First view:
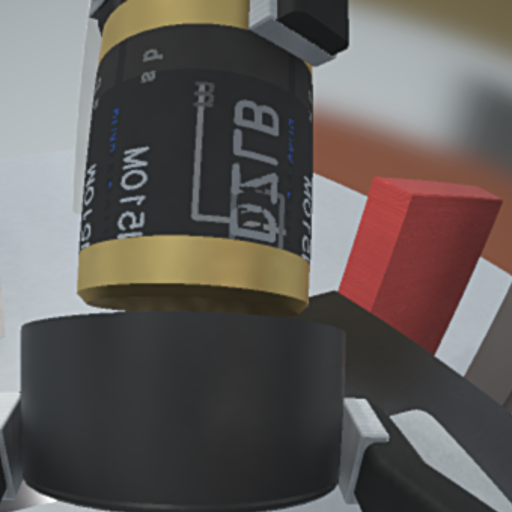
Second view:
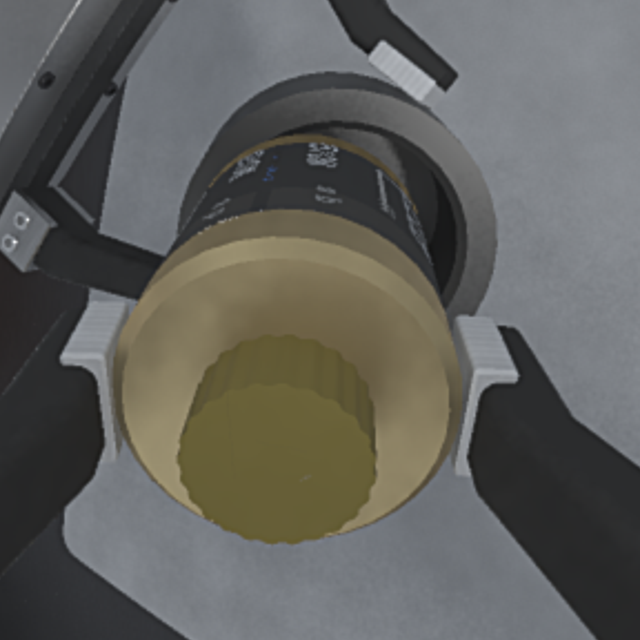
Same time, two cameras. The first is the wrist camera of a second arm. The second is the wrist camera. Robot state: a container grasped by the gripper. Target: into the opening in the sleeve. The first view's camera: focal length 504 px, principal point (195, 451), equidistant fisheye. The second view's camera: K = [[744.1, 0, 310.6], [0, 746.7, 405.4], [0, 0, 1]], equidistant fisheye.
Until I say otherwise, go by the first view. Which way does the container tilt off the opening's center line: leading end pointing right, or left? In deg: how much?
left, 2 deg
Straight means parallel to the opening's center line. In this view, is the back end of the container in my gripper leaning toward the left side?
No
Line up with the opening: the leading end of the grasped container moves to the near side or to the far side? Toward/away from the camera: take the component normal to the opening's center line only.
far side
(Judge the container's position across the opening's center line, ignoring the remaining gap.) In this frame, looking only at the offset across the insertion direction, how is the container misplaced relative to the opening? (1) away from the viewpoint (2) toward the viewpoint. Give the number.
2
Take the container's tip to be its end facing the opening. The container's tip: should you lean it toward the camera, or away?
toward
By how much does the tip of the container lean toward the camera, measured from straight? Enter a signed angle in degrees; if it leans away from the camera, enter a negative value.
-2°
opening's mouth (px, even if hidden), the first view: (183, 330)
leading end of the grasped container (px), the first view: (191, 308)
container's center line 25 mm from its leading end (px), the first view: (198, 193)
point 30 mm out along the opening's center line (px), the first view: (186, 201)
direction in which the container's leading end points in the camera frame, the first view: [-0.05, 0.98, 0.20]
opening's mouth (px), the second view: (338, 250)
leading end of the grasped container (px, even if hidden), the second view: (307, 243)
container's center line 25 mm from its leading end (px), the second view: (300, 290)
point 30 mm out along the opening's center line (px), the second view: (344, 307)
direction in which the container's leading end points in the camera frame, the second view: [0.04, -0.53, 0.85]
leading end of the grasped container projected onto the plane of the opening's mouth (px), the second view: (307, 237)
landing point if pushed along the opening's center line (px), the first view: (191, 327)
